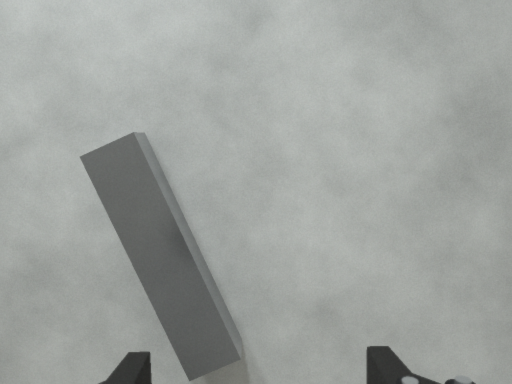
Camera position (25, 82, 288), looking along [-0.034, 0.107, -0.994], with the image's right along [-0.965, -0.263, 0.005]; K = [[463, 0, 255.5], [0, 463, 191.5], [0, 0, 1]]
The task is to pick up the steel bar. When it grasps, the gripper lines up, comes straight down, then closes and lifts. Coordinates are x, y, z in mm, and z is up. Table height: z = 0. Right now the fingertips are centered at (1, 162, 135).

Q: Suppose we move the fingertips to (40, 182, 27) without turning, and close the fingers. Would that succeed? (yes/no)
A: no
